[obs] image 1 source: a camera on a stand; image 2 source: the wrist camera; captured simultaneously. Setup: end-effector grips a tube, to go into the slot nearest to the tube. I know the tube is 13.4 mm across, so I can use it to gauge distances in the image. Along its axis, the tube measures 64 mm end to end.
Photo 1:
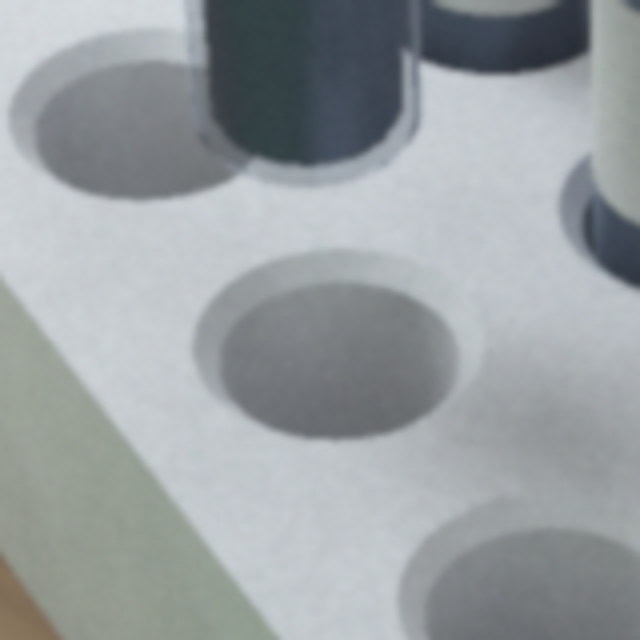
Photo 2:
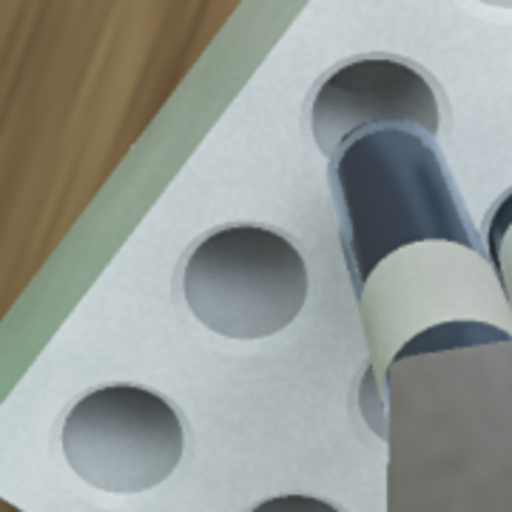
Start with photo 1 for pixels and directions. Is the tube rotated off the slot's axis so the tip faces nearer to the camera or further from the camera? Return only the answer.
Nearer
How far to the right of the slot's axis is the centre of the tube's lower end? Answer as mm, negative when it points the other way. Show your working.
Tip at (308, 127), slot at (338, 342)
Gap along the axis ≈ 16.2 mm
Pushed straight in, it lands at (322, 338)
Its miss has a component of 16.3 px to the left
Scale that way ≈ 16.27 px/mm
Offset = 16.3 / 16.27 = 1.0 mm
Answer: -1.0
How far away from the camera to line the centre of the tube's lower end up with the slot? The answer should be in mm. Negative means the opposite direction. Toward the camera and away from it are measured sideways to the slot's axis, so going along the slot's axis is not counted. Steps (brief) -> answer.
Photo 1: tip at (308, 127), slot at (338, 342)
Photo 2: tip at (386, 172), slot at (375, 124)
Let g be the gap along the axis, d the offset away from photo 1's camera, and s the offset to the right in photo 1
s ≈ -1.0 mm
In photo 1 it looks 12.6 mm out along the axis: 0.76 g + 0.65 d = 12.6
In photo 2 it looks 0.2 mm across the axis (right is positive): 0.95 d + 0.31 s = 0.2
Solving: g = 16.1 mm, d = 0.5 mm
Answer: -0.5
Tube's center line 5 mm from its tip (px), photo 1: (304, 55)
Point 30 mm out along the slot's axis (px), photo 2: (396, 237)
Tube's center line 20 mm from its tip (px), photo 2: (412, 251)
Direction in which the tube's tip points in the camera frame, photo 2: [-0.05, -0.26, 0.96]
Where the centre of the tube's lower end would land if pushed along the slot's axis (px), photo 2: (375, 115)
